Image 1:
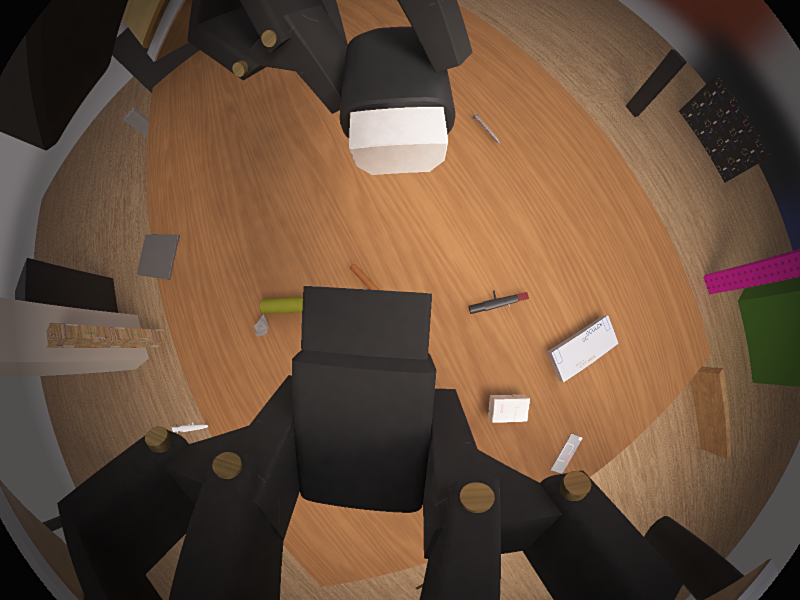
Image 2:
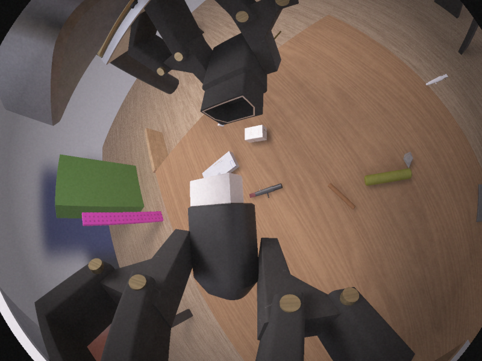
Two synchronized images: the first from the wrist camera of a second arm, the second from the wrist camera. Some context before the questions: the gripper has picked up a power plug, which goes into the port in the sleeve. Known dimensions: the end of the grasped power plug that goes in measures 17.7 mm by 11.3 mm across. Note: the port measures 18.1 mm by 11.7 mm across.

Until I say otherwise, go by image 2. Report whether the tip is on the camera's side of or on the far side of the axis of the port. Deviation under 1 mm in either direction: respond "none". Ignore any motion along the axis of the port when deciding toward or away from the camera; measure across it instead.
far side
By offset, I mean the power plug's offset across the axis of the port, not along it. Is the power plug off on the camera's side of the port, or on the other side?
the other side
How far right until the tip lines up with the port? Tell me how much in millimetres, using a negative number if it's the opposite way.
2
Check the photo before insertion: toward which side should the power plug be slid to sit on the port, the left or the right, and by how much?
The right, 2 mm
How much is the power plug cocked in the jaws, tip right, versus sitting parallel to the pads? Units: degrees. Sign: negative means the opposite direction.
-8
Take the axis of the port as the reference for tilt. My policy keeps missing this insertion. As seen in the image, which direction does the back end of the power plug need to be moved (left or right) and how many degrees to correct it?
Left, 8 degrees
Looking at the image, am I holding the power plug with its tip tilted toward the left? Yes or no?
Yes
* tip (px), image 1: [399, 160]
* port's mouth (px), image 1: [370, 290]
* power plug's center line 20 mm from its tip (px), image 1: [396, 89]
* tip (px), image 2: [218, 179]
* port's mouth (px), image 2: [231, 111]
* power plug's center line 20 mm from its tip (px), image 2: [221, 236]
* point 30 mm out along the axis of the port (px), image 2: [222, 191]
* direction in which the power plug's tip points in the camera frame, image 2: [-0.07, -0.98, 0.18]
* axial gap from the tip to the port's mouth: 26 mm
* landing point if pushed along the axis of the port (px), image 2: [226, 115]
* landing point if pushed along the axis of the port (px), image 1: [390, 291]
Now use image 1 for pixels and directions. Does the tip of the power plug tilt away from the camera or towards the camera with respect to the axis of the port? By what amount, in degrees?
5 deg towards
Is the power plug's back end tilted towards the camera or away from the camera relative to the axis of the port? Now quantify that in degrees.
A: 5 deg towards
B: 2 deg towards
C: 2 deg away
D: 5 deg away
D
